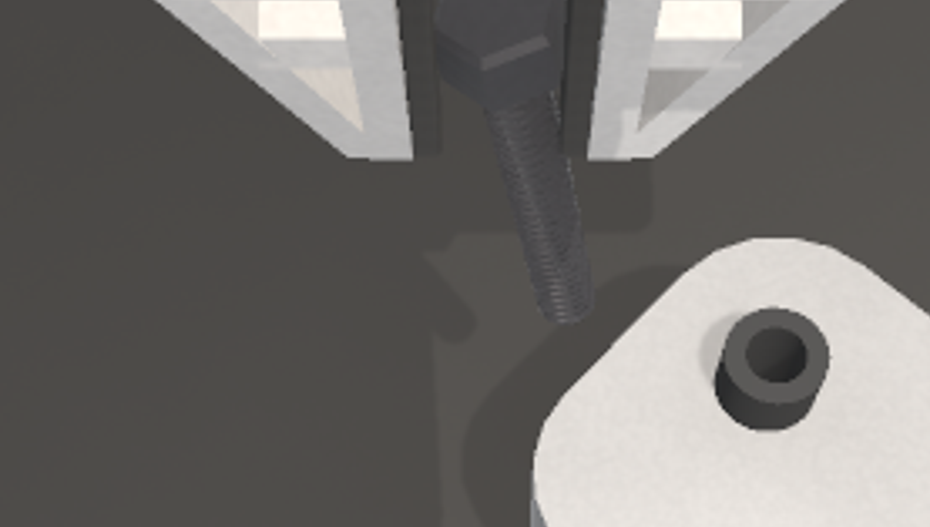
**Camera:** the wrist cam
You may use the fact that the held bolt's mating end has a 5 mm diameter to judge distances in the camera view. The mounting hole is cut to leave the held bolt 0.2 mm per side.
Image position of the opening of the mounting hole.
(776,355)
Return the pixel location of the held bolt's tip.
(567,300)
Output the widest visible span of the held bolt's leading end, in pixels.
58
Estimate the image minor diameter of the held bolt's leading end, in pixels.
50
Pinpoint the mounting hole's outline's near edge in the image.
(771,382)
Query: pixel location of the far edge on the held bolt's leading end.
(573,275)
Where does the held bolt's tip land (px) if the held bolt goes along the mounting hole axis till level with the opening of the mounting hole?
(563,340)
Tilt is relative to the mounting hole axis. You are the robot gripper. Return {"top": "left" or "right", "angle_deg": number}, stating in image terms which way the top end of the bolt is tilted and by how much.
{"top": "left", "angle_deg": 10}
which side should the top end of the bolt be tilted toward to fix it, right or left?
right
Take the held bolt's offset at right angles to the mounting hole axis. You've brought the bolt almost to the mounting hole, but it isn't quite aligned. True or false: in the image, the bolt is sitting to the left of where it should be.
True
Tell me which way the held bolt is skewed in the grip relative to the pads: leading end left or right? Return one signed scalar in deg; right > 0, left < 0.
10
